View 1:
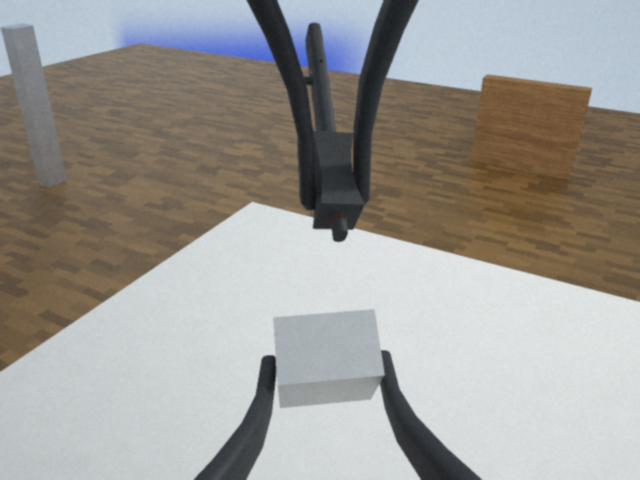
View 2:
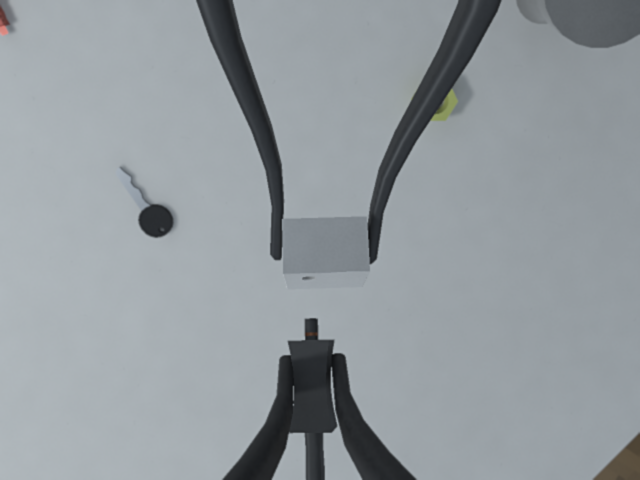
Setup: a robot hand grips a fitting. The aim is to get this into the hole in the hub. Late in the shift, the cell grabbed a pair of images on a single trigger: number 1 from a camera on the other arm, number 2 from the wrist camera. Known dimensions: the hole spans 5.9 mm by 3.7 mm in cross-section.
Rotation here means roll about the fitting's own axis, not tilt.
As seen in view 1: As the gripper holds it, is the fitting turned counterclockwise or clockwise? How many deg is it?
10° clockwise
